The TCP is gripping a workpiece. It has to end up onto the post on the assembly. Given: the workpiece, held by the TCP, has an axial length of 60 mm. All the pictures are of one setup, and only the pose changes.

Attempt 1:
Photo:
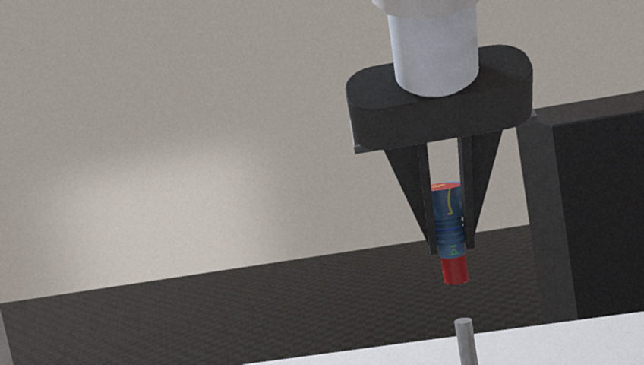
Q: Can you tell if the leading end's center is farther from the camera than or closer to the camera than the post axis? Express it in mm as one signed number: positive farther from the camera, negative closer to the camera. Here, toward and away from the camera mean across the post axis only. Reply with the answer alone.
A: 0.0
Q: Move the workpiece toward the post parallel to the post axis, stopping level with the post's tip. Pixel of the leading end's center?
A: (462, 320)

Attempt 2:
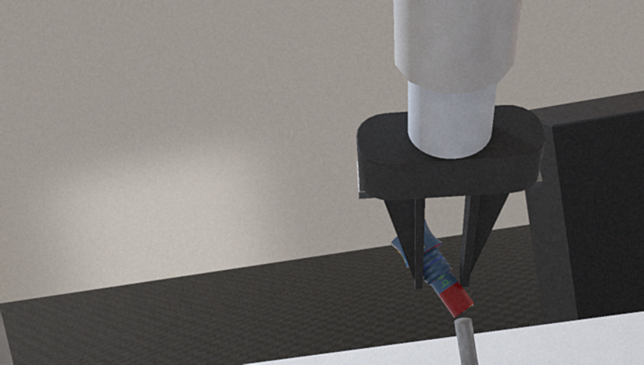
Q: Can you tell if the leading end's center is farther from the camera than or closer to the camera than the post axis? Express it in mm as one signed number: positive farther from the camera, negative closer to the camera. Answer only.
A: -2.2
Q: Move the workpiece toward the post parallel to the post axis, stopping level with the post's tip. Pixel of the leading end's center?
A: (466, 321)

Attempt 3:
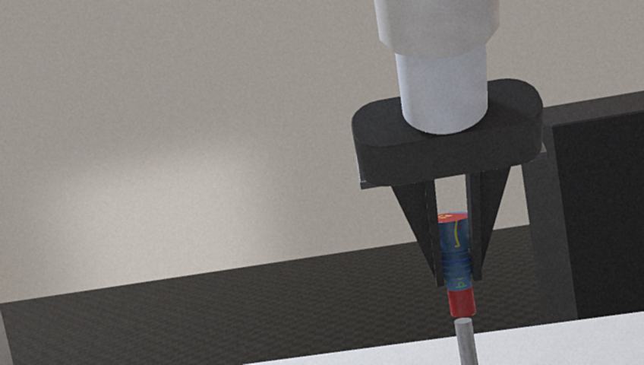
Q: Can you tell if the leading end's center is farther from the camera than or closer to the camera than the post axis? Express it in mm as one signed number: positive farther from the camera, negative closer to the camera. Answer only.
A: -10.1
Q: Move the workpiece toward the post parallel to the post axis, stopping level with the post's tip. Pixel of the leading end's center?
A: (465, 325)
